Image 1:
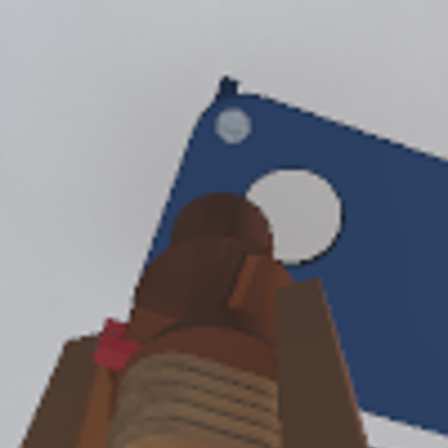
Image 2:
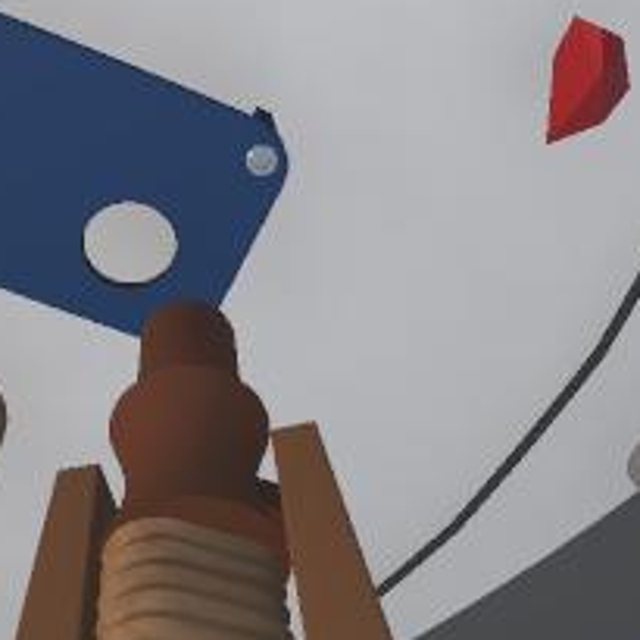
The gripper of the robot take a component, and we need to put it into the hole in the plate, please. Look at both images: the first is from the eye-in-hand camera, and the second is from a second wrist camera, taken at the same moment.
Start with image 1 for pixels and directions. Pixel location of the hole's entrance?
(291, 218)
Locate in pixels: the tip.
(221, 237)
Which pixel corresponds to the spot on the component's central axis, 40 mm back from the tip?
(210, 386)
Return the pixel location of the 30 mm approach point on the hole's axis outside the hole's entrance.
(293, 291)
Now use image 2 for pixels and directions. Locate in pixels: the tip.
(188, 339)
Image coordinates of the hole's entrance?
(129, 246)
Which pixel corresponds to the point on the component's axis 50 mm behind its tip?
(194, 602)
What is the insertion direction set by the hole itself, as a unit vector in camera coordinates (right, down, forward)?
[-0.11, -0.48, 0.87]
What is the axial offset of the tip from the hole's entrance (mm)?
20.6 mm
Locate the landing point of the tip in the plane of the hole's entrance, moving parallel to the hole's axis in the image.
(185, 271)
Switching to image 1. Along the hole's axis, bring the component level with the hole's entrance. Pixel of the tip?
(228, 192)
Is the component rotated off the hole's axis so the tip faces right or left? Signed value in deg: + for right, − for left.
-1
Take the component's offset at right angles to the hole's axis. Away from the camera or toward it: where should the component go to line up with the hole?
Away from it
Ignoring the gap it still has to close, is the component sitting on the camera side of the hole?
Yes
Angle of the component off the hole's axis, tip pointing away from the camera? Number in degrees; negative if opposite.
-4
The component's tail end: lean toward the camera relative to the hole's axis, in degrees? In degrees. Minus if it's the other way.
-4
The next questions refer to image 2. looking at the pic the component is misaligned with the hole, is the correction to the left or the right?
to the left
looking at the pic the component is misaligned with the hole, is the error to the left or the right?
to the right
